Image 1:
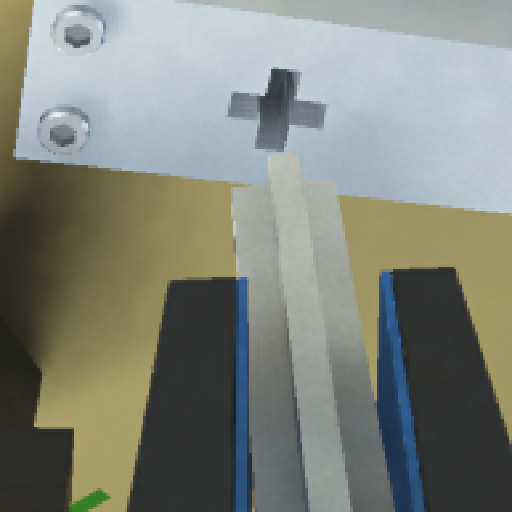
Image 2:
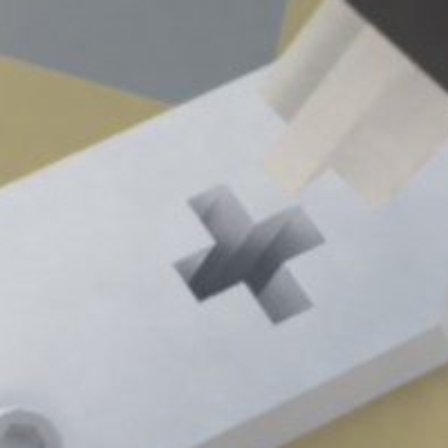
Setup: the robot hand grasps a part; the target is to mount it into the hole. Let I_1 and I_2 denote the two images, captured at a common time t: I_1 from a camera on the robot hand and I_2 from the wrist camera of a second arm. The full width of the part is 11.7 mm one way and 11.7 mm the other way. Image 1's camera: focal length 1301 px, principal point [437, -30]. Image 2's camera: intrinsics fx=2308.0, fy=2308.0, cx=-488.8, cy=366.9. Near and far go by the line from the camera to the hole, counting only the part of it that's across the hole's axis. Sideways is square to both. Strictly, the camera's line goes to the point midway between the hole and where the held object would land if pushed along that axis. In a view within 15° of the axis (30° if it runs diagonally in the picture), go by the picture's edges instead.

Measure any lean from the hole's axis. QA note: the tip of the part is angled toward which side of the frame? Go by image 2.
Left

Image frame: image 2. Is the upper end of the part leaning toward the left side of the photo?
No

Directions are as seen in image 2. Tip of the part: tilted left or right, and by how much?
Left by 3°

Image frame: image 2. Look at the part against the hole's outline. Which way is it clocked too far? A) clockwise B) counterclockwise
B
